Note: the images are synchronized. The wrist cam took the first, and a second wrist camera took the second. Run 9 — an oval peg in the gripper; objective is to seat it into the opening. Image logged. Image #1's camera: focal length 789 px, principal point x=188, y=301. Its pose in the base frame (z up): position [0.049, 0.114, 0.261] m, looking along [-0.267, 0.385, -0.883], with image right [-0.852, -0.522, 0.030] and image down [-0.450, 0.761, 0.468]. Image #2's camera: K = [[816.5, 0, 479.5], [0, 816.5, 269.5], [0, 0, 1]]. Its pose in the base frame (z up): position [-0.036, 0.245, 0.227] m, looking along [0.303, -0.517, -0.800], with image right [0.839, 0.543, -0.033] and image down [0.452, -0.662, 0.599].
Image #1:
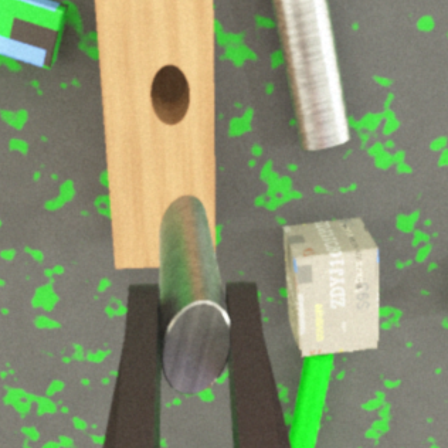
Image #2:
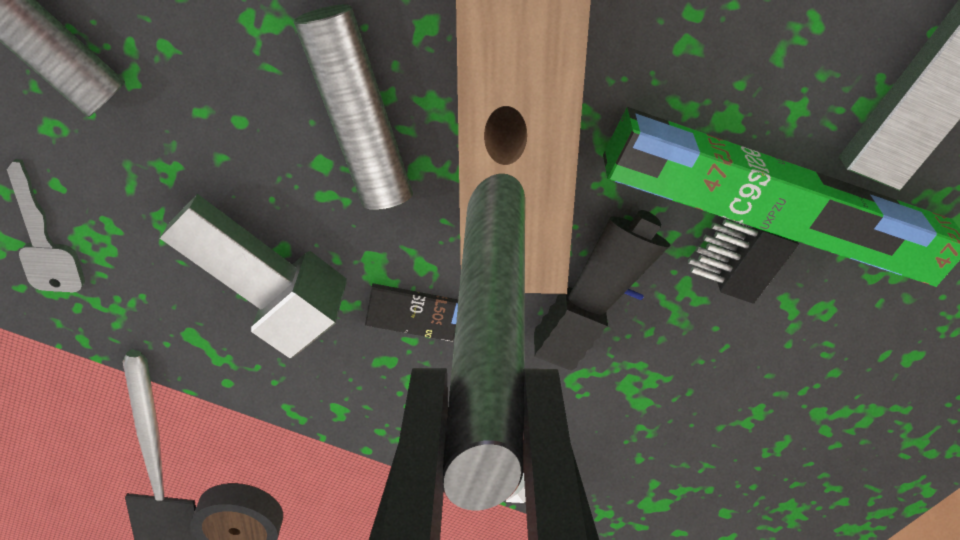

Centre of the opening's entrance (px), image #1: x=170, y=95
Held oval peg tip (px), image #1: x=183, y=229
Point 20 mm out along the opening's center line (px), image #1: x=171, y=113
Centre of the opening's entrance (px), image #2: x=505, y=136
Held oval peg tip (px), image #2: x=495, y=207
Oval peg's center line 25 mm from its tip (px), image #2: x=491, y=295
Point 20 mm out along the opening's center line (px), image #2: x=505, y=173
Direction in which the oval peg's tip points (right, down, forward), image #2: [0.05, -0.66, 0.75]
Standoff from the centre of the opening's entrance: 61.4 mm
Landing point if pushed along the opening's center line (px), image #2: x=499, y=78
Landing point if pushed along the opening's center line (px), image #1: x=178, y=150
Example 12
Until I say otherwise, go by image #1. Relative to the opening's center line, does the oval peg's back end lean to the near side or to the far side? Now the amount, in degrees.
5° to the near side
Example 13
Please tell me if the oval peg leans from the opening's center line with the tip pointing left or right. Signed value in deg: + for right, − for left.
-1
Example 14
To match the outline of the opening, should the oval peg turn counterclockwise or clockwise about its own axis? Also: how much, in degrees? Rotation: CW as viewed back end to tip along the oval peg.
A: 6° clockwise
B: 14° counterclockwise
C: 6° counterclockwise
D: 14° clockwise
B
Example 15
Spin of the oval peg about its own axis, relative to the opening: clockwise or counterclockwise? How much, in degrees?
14° clockwise
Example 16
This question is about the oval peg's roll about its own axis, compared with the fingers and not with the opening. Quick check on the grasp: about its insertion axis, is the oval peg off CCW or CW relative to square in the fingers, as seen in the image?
CW
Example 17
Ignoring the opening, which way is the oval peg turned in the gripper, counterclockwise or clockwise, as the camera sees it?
It's turned clockwise in the gripper.
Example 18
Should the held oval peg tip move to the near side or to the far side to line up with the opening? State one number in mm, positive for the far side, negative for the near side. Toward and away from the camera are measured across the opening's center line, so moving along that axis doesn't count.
-16.4
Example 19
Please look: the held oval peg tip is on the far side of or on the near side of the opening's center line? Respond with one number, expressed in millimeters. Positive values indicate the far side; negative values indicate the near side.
+16.4
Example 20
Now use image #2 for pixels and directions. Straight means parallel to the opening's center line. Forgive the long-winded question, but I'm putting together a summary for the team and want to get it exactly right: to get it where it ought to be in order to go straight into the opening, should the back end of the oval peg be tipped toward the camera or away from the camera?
Toward
